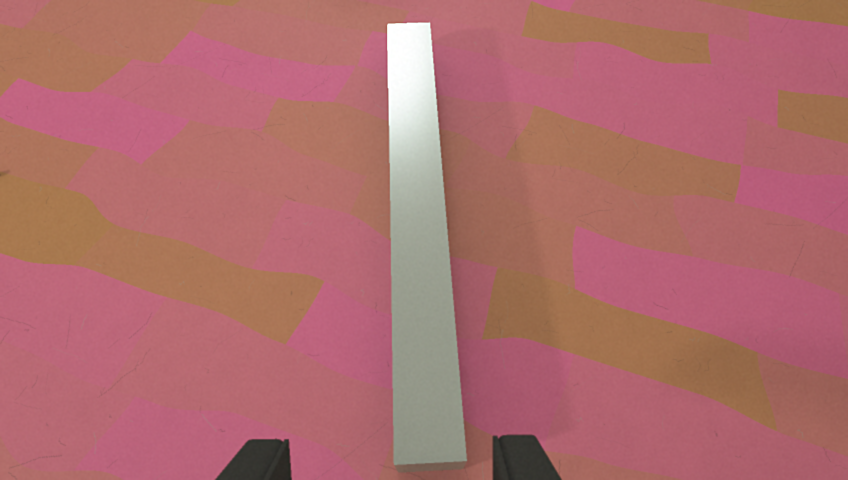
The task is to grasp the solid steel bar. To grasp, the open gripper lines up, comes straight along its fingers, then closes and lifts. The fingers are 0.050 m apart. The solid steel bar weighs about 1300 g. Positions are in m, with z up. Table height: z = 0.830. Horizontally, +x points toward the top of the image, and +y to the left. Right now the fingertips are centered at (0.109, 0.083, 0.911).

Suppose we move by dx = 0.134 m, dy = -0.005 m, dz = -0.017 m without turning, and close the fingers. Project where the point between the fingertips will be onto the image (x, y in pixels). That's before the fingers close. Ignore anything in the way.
(416, 122)

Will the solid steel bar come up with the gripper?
No.
